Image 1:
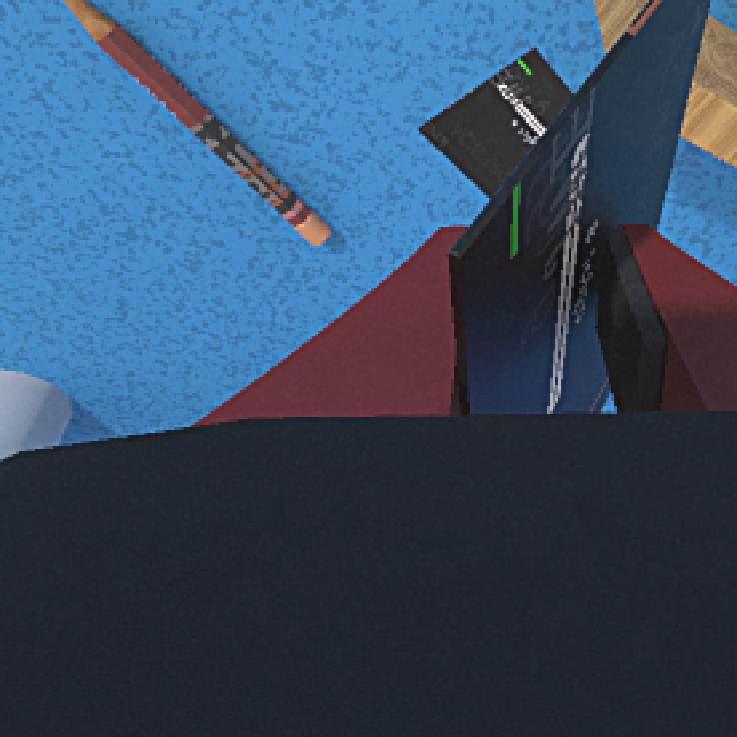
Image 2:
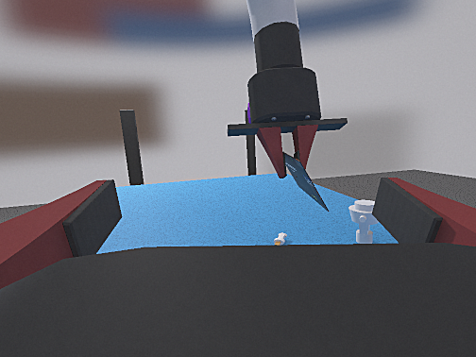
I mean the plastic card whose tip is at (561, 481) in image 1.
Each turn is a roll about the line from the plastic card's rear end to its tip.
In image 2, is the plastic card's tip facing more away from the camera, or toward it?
toward
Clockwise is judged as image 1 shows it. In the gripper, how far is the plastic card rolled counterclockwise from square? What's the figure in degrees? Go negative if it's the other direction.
-30
